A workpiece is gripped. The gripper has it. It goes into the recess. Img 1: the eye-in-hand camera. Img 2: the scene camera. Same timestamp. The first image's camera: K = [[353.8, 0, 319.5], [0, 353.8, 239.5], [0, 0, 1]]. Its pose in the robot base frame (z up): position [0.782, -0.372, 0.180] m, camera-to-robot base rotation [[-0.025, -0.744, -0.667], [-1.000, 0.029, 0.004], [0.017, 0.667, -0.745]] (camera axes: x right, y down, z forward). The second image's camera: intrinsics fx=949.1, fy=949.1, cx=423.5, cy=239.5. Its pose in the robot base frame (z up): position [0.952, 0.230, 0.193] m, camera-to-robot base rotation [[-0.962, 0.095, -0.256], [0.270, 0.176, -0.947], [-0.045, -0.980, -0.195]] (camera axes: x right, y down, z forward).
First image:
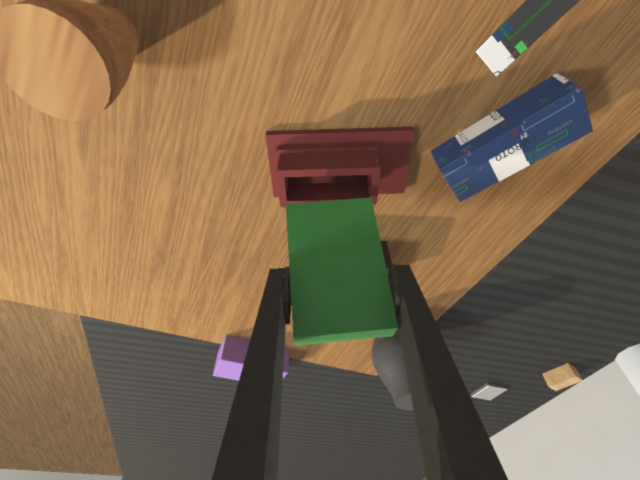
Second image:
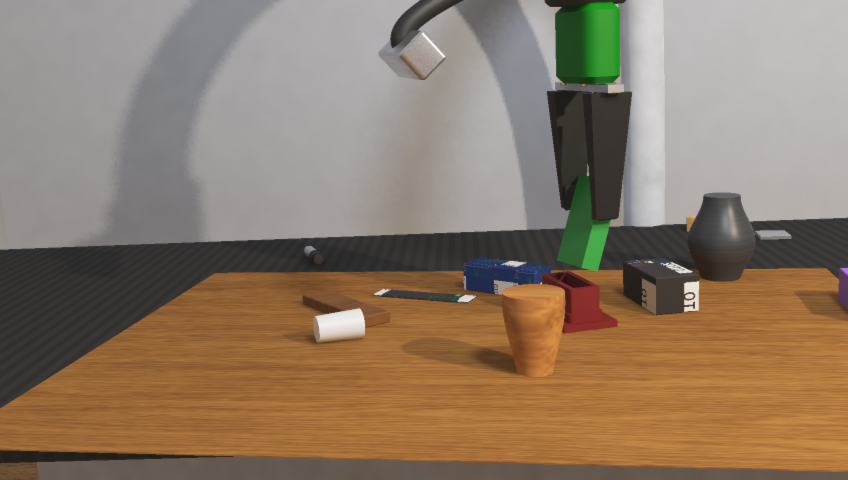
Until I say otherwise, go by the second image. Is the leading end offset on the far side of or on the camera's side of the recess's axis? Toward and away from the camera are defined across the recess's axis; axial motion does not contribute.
far side
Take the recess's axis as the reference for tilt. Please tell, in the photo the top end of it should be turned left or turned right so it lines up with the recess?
left
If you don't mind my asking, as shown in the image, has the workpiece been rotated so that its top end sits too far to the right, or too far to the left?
Its top end sits 15° too far to the right.
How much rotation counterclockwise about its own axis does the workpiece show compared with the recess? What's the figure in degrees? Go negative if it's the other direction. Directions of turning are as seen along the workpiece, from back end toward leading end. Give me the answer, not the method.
0
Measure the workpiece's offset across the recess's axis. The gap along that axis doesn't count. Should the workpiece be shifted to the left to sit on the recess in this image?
Yes
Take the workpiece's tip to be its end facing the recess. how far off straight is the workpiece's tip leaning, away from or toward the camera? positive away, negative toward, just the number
-12°
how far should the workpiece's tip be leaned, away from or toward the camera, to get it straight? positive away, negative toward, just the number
+12°
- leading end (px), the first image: [328, 208]
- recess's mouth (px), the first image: [328, 188]
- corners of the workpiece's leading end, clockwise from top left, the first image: [285, 204], [371, 197], [368, 212], [287, 218]
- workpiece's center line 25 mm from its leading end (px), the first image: [334, 252]
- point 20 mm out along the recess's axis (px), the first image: [329, 212]
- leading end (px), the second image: [576, 265]
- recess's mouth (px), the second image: [569, 280]
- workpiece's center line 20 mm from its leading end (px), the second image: [583, 238]
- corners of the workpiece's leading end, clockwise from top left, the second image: [556, 260], [572, 264], [597, 271], [581, 267]
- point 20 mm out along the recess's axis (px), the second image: [569, 252]
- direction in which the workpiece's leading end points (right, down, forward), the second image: [-0.25, 0.97, 0.04]
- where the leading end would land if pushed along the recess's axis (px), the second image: [576, 279]
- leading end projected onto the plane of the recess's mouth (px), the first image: [327, 196]
